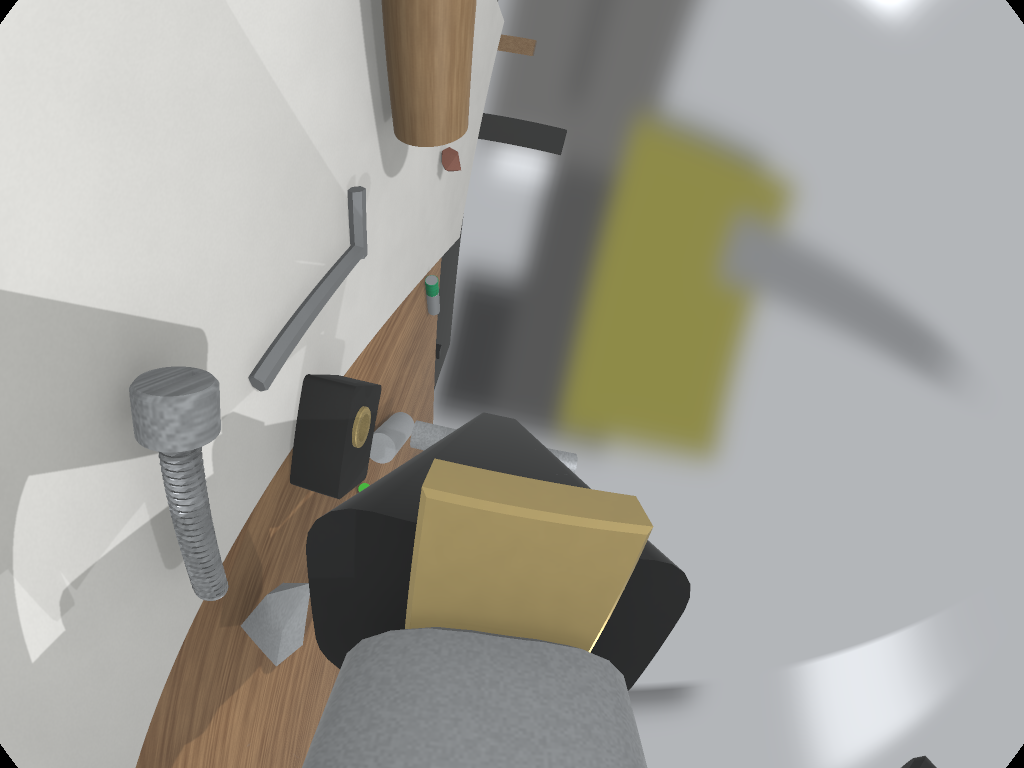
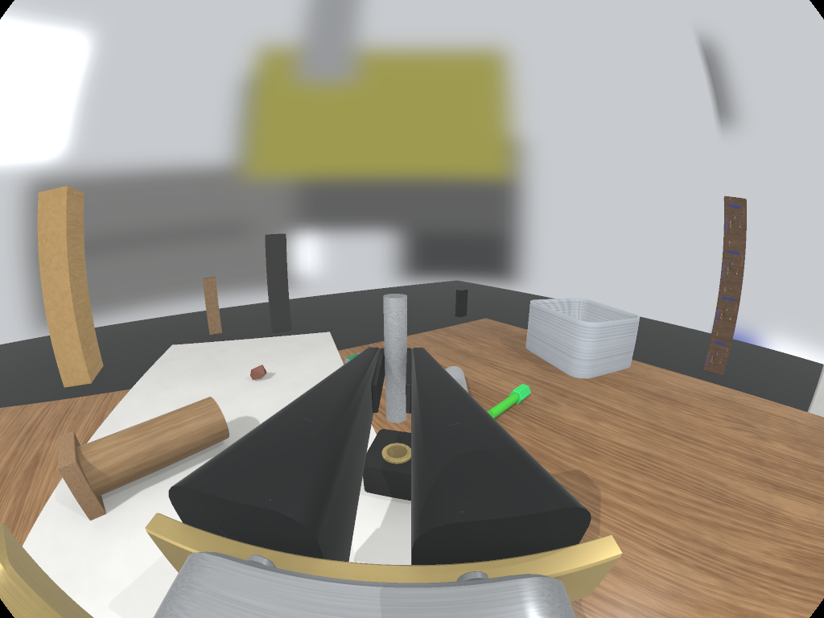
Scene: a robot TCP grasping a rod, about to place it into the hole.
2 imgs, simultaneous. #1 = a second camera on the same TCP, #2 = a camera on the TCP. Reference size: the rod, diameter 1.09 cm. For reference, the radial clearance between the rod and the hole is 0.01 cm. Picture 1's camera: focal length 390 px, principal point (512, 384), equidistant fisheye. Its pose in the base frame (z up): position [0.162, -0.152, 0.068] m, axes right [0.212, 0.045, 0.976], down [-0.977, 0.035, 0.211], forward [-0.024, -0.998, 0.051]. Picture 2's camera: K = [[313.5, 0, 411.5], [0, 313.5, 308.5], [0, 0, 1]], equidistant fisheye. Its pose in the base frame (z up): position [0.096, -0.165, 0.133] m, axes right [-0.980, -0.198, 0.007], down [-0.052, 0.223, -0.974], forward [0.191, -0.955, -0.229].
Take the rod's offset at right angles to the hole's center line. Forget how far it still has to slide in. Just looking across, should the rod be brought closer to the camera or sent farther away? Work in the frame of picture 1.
closer

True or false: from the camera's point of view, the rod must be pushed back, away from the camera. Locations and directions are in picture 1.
False
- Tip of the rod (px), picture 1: (413, 433)
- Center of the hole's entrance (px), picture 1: (363, 427)
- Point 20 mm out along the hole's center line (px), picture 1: (412, 439)
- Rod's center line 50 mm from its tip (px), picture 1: (538, 460)
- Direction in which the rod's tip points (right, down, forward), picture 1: [-0.98, -0.21, -0.05]
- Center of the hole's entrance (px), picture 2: (397, 451)
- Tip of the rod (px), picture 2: (396, 417)
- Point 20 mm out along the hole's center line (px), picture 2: (396, 421)
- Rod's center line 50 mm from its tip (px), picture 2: (395, 326)
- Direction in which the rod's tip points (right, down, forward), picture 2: [-0.01, 0.97, 0.23]
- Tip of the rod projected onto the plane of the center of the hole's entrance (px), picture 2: (397, 445)
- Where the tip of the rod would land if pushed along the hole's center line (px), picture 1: (368, 422)
